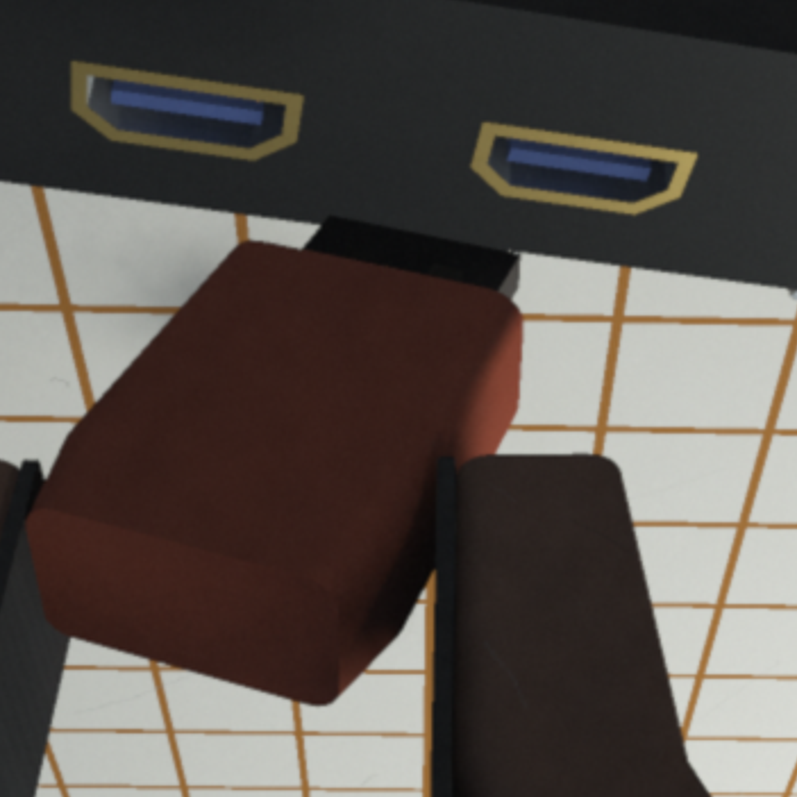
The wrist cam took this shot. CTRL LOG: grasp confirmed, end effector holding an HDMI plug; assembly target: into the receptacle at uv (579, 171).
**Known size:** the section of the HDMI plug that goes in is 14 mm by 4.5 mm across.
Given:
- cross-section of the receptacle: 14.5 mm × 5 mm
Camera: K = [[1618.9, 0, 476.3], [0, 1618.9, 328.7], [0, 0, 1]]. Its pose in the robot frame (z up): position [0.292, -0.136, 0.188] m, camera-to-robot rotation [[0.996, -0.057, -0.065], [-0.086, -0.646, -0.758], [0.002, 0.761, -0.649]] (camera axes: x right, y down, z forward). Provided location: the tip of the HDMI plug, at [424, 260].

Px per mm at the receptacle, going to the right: 12.9
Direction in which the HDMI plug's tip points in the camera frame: [0.32, -0.53, 0.79]
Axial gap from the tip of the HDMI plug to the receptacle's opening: 14.1 mm
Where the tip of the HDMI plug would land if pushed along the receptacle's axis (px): [428, 123]
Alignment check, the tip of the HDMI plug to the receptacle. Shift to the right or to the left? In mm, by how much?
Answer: Right, 11.5 mm
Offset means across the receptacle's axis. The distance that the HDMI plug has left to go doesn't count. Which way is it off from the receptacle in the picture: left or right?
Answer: Left
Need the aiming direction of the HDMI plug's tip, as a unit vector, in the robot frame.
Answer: [0.30, -0.28, -0.91]
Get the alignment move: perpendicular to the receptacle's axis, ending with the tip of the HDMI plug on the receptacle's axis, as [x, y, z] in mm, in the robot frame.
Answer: [11.2, -6.1, 0.0]
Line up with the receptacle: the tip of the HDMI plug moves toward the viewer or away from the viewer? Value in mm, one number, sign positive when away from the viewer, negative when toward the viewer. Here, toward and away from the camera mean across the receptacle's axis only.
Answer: 5.4
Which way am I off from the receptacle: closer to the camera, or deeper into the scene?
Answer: Closer to the camera.
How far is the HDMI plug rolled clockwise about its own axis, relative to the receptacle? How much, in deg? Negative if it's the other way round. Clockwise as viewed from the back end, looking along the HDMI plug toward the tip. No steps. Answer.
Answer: -12
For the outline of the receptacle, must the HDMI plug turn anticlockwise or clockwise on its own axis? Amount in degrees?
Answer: Clockwise, 12 degrees
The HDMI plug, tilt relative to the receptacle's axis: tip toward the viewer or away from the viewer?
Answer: Away
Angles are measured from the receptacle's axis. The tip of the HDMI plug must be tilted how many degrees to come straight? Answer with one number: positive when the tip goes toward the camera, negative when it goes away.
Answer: +16°
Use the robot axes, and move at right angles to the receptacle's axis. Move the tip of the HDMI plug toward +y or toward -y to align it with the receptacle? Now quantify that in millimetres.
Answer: -y, 6.1 mm
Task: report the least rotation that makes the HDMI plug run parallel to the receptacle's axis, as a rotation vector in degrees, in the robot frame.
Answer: [17, 17, 0]
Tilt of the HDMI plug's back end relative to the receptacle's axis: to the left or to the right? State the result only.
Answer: Left
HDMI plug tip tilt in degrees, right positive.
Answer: 18
